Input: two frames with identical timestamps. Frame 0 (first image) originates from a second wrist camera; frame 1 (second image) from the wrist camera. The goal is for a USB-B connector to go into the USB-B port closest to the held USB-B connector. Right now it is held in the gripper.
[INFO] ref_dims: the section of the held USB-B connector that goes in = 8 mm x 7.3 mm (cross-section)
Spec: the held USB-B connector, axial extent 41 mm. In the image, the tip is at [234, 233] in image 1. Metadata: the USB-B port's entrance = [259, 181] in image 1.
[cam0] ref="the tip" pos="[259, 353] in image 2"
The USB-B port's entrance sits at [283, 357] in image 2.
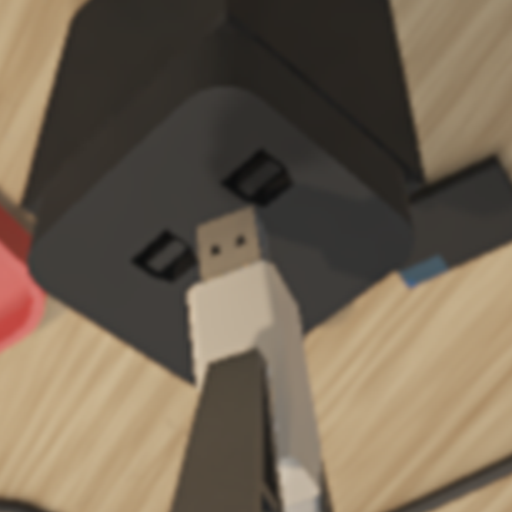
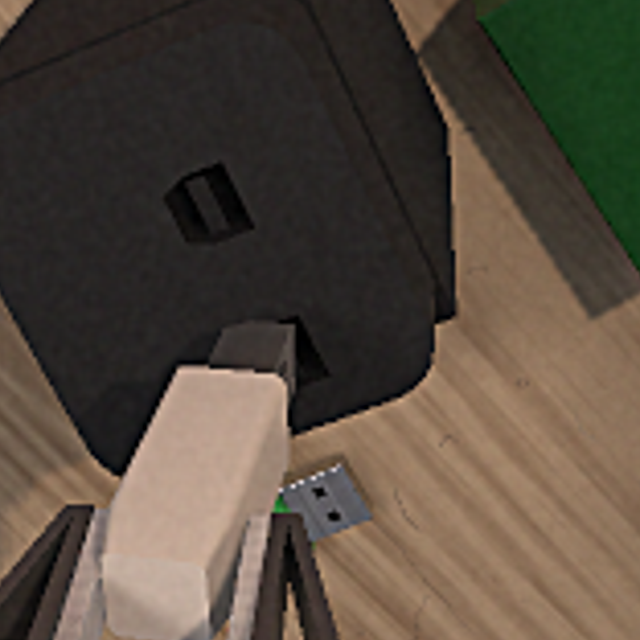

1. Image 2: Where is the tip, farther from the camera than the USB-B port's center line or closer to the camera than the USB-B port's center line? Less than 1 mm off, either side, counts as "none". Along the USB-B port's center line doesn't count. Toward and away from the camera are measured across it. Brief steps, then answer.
Image 2: tip at [259, 353], USB-B port at [283, 357]
Image 1: tip at [234, 233], USB-B port at [259, 181]
Let g be the gap along the axis, d the offset away from image 2's camera, and s the offset to the right in image 2
s ≈ -2.5 mm
In image 2 it looks 0.0 mm out along the axis: 0.48 g + 0.88 d + 0.01 s = 0.0
In image 1 it looks 7.0 mm out along the axis: 0.59 g - 0.16 d - 0.79 s = 7.0
Solving: g = 7.4 mm, d = -4.0 mm
=> closer

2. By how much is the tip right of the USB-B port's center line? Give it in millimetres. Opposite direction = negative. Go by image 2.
-2.5

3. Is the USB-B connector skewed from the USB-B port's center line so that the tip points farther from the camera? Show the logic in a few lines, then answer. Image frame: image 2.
Tip at [259, 353]
30 mm back along its center line: [187, 524]
If it were straight, that would be at [229, 511]
The difference has a component of 22.0 px farther from the camera
At about 9.18 px/mm, that's 22.0 / 9.18 = 2.4 mm
Its back end leans asin(2.4 / 30) = 5° that way, so its tip points closer to the camera
=> no

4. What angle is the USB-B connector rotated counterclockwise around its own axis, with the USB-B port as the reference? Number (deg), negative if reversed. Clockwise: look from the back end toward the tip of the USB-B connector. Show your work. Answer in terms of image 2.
Across its tip, its midline runs from [225, 350] to [294, 356]
Matched to the USB-B port, that would run from [229, 362] to [290, 343]
So it's rolled about 23° clockwise
=> -23
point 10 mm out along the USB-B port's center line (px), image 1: [260, 225]
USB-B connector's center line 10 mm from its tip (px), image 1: [241, 286]
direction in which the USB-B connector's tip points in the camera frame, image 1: [-0.15, -0.81, 0.57]
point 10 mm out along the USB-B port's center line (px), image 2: [275, 402]
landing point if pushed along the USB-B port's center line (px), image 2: [265, 321]
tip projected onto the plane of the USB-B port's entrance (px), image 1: [235, 200]
